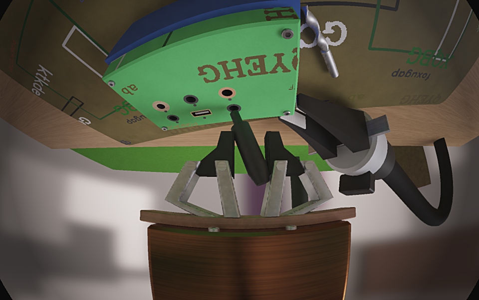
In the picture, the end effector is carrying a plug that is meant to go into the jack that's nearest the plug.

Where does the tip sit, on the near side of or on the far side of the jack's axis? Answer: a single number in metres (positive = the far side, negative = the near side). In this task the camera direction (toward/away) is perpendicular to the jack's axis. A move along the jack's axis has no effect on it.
-0.0014
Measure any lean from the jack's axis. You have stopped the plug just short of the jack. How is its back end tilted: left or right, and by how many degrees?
Right, 19°
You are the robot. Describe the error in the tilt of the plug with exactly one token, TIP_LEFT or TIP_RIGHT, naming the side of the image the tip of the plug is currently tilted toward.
TIP_LEFT
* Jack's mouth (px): [233, 108]
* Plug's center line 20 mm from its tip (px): [245, 140]
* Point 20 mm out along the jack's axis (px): [233, 137]
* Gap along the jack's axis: 0.0037 m
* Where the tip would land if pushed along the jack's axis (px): [233, 107]
